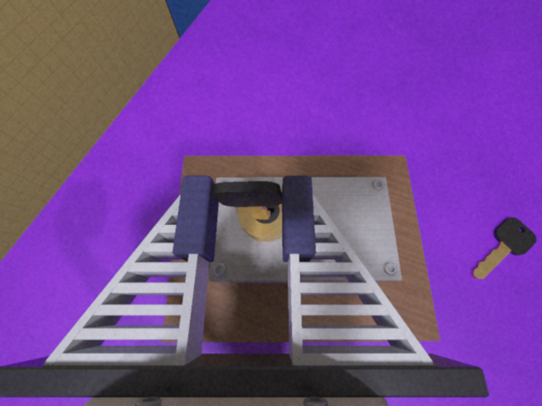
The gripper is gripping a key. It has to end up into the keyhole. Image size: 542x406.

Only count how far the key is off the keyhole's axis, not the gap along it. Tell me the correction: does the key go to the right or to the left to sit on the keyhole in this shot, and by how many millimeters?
To the right, 1.4 millimeters

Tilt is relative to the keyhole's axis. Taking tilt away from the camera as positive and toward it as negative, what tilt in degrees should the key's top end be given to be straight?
+5.2°

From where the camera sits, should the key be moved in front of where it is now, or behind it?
behind

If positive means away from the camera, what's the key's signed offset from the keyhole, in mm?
-4.5 mm

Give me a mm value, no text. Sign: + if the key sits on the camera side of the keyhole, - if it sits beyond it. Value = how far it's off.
4.5

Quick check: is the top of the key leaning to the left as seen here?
Yes.

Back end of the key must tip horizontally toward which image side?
Right
